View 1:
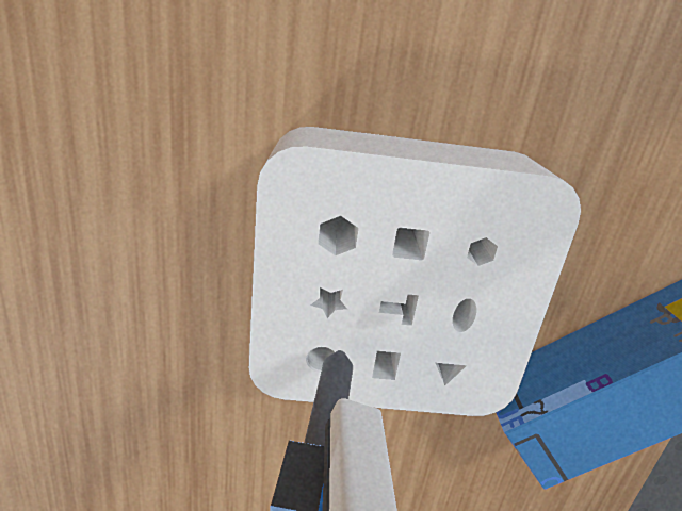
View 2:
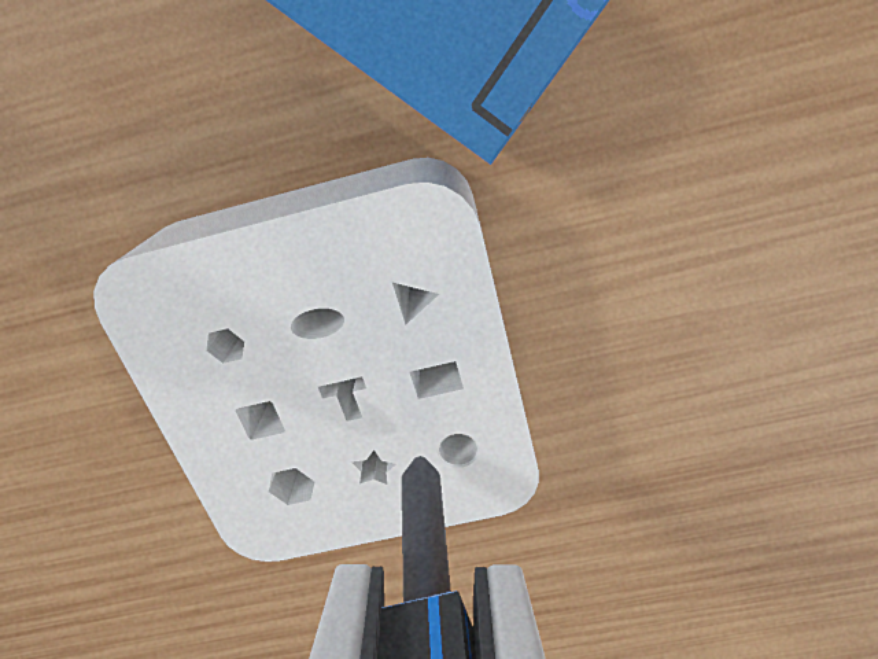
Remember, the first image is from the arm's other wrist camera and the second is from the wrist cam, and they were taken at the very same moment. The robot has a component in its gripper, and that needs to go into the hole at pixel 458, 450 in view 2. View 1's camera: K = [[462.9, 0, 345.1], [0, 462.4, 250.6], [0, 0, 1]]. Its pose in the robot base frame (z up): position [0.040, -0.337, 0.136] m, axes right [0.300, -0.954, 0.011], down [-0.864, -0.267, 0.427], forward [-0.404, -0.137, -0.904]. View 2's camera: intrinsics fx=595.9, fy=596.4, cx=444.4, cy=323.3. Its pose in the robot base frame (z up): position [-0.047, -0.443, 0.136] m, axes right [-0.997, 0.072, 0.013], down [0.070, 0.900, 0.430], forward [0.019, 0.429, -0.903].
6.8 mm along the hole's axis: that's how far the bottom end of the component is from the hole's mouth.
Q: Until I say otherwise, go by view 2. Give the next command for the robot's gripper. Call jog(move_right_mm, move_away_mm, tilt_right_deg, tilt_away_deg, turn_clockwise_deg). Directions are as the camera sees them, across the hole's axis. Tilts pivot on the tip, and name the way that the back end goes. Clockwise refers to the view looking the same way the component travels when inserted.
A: jog(8.5, 2.4, -4, -6, 0)
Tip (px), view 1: (340, 354)
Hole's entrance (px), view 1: (322, 359)
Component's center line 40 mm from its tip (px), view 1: (315, 483)
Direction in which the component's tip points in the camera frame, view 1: [0.11, -0.44, 0.89]
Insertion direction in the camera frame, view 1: [-0.01, -0.43, 0.90]
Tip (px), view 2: (419, 461)
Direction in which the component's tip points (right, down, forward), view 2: [-0.07, -0.52, 0.85]
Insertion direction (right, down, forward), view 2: [-0.01, -0.43, 0.90]
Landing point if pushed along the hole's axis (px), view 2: (420, 442)
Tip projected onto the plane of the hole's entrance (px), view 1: (340, 340)
